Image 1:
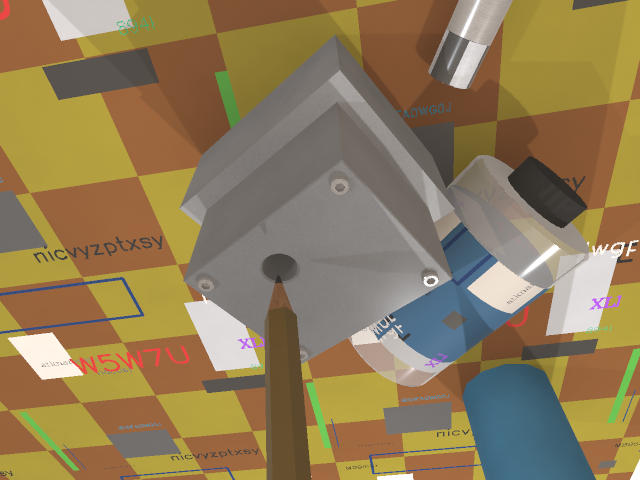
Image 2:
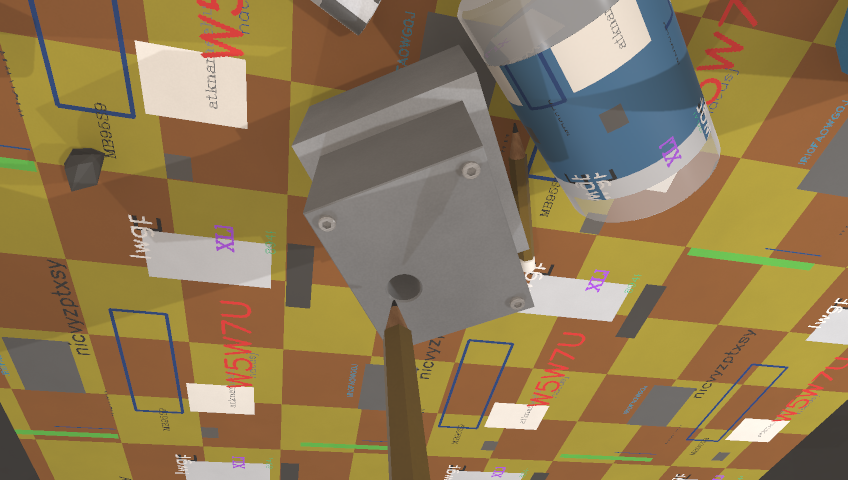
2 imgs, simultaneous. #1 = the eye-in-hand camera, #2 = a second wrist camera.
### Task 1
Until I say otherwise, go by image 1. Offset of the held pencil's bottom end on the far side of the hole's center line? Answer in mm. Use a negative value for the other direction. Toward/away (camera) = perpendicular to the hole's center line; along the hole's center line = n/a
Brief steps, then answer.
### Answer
Image 1: leading end at [278, 276], hole at [279, 269]
Image 2: leading end at [394, 301], hole at [403, 288]
Let g be the gap along the axis, d the offset away from image 1's camera, and s the offset to the right in image 1
s ≈ -0.3 mm
In image 1 it looks 2.3 mm out along the axis: 0.65 g + 0.76 d = 2.3
In image 2 it looks -3.5 mm across the axis (right is positive): 0.88 d + 0.47 s = -3.5
Solving: g = 8.0 mm, d = -3.8 mm
=> -3.8

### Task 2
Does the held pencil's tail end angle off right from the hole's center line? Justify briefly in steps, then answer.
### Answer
Leading end at [278, 276]
50 mm back along its center line: [286, 428]
If it were straight, that would be at [264, 428]
The difference has a component of 22.1 px right
At about 4.57 px/mm, that's 22.1 / 4.57 = 4.8 mm
Its tail end leans asin(4.8 / 50) = 6° that way, so its leading end points left
=> yes
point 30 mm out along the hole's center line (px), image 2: [407, 355]
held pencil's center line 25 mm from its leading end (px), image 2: [398, 354]
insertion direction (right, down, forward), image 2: [-0.07, -0.56, 0.82]
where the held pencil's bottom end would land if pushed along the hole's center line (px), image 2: [393, 285]
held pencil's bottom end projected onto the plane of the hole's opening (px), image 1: [279, 259]

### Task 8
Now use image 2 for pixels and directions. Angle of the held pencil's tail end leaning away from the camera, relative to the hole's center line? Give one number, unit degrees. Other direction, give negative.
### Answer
-5

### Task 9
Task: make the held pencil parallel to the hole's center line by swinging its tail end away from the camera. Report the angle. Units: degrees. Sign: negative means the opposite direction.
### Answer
5
